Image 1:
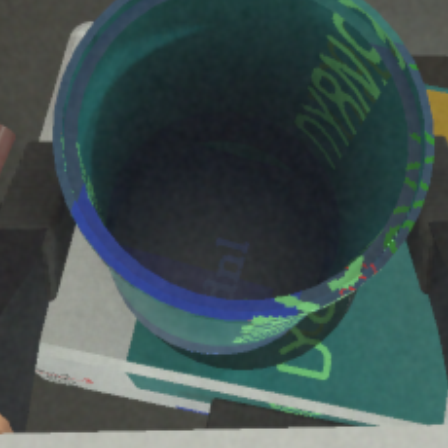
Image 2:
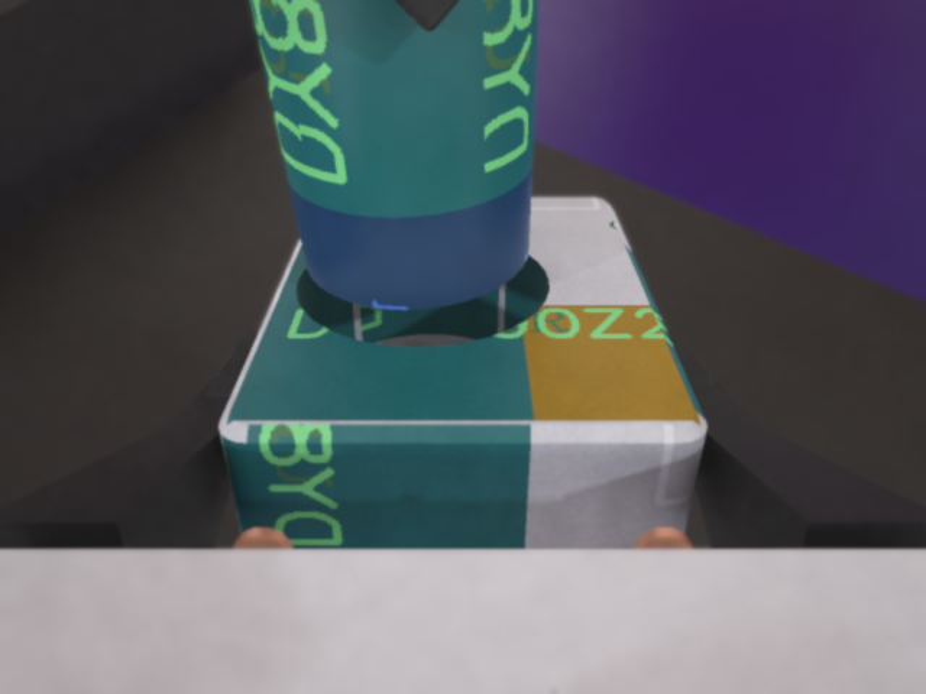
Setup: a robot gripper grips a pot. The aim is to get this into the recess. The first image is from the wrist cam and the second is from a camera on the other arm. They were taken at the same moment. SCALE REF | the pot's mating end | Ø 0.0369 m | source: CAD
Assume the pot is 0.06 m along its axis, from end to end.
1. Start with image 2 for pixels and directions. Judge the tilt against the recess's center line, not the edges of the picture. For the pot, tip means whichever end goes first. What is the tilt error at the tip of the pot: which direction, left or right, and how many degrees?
Right, 2.5°
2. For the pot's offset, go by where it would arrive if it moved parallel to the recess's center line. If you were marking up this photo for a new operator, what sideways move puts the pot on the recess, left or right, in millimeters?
Right, 1 mm
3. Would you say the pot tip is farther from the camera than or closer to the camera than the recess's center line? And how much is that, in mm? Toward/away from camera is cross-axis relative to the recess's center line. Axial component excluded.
4 mm farther
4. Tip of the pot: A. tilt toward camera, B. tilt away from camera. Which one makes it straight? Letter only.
A
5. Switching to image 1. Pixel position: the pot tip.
(219, 242)
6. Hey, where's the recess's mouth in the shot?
(242, 247)
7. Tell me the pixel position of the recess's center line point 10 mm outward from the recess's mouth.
(242, 232)
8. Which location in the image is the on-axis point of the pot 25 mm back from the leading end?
(228, 206)
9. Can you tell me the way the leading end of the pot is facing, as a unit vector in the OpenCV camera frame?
[-0.08, 0.27, 0.96]
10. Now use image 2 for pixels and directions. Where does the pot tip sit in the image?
(417, 247)
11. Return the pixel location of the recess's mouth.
(423, 280)
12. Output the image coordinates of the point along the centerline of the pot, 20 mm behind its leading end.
(408, 131)
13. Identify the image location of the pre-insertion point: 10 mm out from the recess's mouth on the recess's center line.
(421, 224)
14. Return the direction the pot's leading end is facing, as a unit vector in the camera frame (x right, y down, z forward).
[0.04, 0.80, 0.59]
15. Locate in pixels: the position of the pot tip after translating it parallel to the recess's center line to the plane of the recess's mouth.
(418, 270)
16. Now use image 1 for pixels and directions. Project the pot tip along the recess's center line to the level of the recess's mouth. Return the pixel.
(220, 249)
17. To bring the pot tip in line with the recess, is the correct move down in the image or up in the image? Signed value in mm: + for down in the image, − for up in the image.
0
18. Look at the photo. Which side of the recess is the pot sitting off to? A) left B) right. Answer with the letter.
A
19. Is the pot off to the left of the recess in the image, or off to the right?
It's off to the left.
